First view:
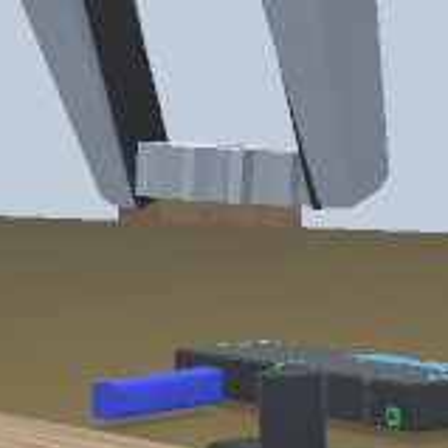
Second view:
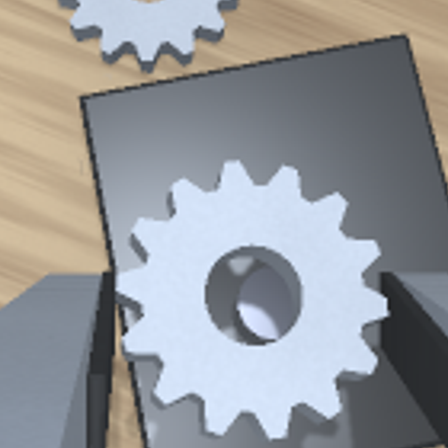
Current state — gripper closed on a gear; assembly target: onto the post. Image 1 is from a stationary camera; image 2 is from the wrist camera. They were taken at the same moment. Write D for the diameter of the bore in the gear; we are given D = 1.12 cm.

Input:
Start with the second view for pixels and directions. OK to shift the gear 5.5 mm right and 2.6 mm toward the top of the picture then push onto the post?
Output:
Not yet. Tilt the gear's top 4° left and 4° toward the bottom of the picture, pivoting on its leading end. Then make that move, and push it straight on.
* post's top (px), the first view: [290, 372]
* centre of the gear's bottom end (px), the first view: [244, 200]
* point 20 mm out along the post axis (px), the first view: [286, 229]
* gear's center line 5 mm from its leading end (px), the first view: [246, 163]
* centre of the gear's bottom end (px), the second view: [245, 305]
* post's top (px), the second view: [274, 302]
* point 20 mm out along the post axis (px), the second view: [288, 287]
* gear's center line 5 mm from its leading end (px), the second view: [251, 298]
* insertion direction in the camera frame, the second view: [-0.03, 0.31, 0.95]
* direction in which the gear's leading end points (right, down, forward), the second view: [-0.09, 0.37, 0.92]
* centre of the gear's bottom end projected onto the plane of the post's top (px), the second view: [233, 321]
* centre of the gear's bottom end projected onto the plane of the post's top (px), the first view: [249, 372]
